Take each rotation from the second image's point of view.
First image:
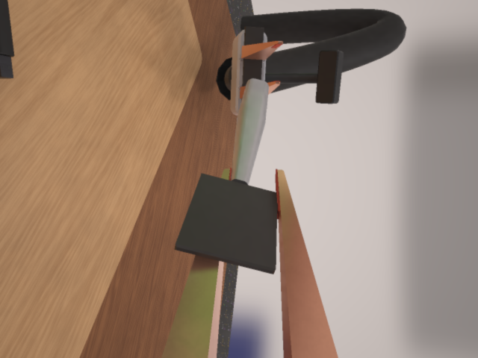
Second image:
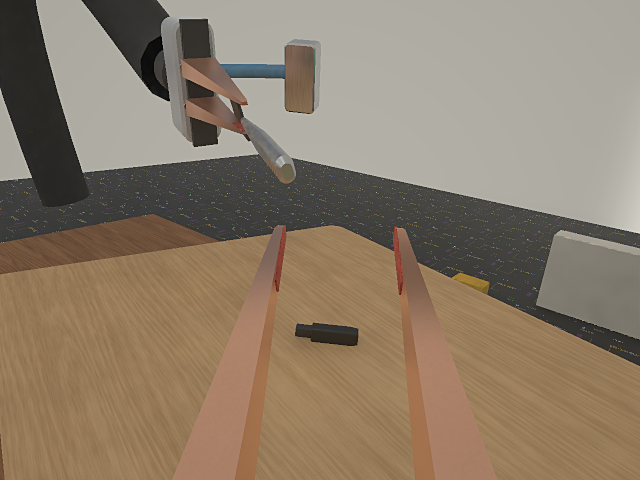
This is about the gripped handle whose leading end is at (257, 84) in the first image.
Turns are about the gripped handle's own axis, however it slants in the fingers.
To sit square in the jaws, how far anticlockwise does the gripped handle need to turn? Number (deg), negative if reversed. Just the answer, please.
-13.7

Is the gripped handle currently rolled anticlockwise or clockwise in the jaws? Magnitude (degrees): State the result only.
Anticlockwise, 13.7°

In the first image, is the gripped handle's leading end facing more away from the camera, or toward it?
Away
